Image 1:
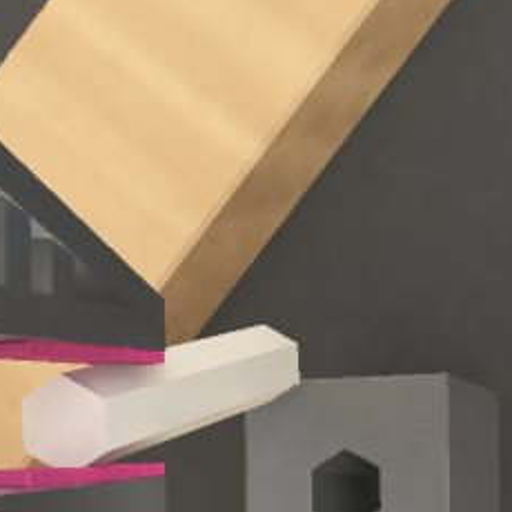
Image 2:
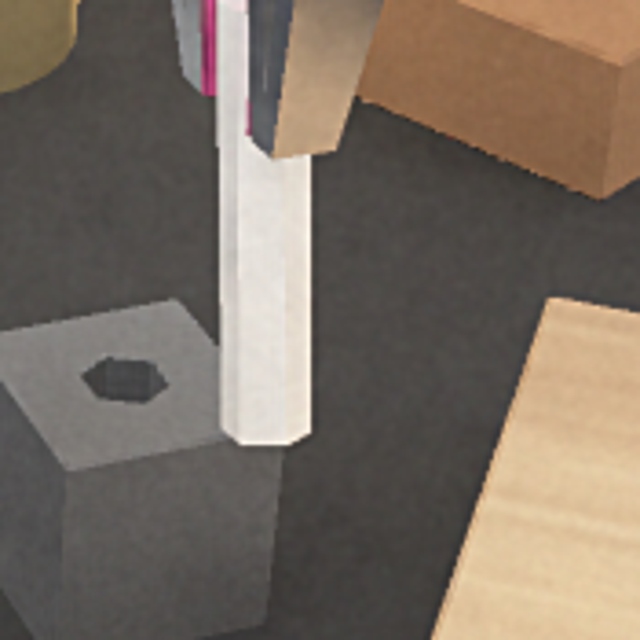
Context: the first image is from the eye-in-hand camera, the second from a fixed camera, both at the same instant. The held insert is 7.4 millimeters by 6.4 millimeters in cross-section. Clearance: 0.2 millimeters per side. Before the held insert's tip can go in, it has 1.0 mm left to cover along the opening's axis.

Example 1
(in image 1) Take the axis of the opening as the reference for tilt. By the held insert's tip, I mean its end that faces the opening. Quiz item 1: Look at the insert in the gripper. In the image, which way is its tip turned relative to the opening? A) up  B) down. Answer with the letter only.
A
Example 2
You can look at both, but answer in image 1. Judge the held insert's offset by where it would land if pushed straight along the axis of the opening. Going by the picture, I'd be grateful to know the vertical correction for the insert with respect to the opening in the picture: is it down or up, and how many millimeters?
Down, 10.2 mm
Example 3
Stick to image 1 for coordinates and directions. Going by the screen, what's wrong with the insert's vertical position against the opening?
It's high
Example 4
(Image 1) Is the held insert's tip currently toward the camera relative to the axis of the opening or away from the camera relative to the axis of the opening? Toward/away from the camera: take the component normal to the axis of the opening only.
Away
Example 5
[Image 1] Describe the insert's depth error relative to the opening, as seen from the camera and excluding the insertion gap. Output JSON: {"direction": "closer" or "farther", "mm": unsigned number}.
{"direction": "farther", "mm": 10.0}
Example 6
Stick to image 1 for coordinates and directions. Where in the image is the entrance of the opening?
(345, 489)
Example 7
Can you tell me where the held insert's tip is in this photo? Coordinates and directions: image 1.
(266, 363)
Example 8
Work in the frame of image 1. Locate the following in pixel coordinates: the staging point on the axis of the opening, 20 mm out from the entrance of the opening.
(265, 481)
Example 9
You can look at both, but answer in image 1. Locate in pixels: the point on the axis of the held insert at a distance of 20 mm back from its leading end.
(173, 391)
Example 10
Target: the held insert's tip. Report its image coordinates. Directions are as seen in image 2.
(266, 430)
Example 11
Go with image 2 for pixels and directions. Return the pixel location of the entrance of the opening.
(125, 378)
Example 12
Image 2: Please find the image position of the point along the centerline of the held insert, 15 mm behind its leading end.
(265, 263)
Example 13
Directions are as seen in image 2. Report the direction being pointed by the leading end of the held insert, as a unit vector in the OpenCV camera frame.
[0.08, 0.95, 0.32]
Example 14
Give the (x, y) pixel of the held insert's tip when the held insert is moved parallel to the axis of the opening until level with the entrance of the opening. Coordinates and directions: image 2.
(265, 440)
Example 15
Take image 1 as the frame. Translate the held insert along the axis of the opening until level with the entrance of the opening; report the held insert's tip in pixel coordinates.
(270, 364)
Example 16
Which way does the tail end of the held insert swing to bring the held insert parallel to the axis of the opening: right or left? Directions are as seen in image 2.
Right
